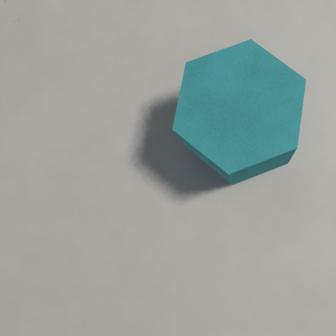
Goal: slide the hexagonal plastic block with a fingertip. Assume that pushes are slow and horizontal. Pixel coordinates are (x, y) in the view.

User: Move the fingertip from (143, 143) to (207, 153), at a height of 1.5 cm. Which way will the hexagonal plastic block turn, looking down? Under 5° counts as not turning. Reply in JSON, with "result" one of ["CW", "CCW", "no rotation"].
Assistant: {"result": "CCW"}

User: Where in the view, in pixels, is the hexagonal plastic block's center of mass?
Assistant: (241, 117)

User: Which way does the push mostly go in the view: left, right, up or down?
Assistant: right
